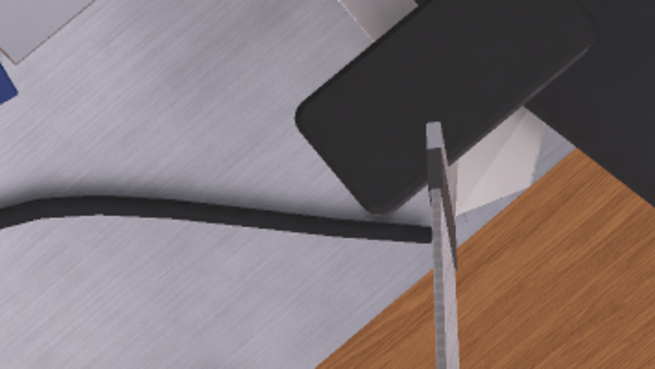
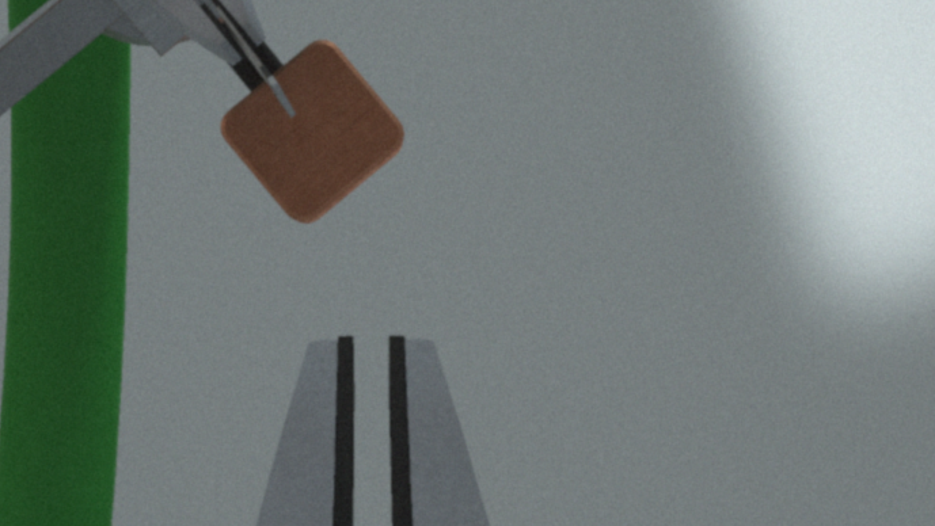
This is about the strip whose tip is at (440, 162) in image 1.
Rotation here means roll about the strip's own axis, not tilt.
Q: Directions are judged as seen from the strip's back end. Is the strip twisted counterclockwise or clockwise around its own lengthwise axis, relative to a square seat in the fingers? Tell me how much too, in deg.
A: Counterclockwise, 8.3 degrees

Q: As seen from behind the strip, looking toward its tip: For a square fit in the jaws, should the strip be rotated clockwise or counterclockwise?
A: Clockwise
